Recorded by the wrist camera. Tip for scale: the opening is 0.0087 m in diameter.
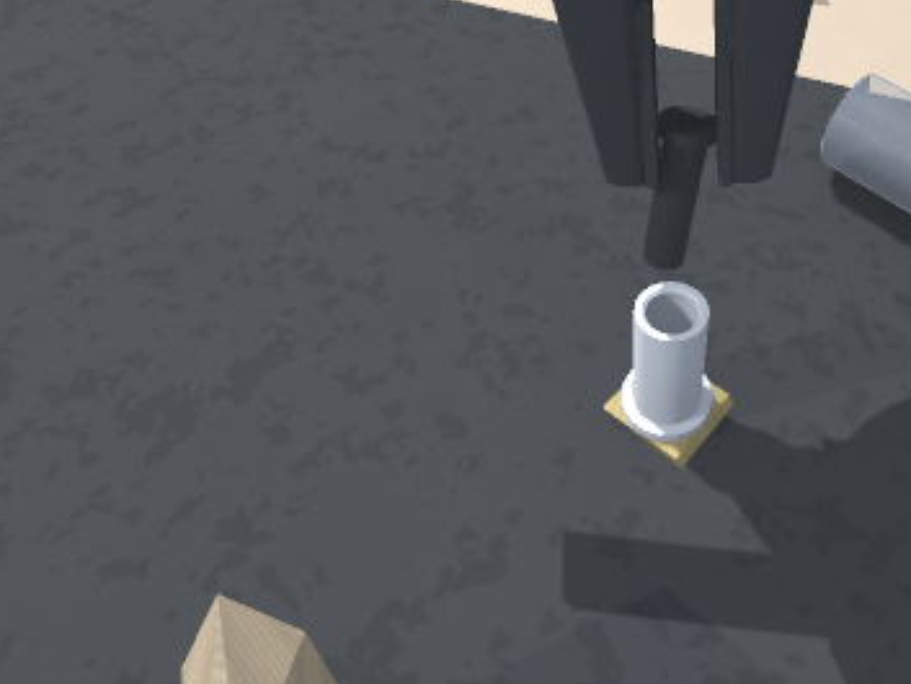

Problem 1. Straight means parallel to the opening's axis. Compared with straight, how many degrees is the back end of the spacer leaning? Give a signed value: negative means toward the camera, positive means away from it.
+9°
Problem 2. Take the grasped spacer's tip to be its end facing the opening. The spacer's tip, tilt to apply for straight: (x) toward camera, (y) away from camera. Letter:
y
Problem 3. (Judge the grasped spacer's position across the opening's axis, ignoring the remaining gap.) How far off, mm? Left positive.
1.8 mm
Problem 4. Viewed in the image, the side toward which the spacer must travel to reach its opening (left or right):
Right
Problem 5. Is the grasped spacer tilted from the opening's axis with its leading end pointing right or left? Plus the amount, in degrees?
6° left
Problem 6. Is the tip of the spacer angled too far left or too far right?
Too far left
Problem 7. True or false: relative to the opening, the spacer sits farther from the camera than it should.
True
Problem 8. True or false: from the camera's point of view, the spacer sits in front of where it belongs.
False
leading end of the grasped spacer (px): [663, 256]
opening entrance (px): [671, 310]
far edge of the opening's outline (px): [672, 290]
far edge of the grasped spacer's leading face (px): [663, 243]
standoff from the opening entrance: 6.8 mm
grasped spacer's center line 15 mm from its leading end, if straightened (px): [666, 188]
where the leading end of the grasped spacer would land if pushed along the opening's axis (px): [662, 284]
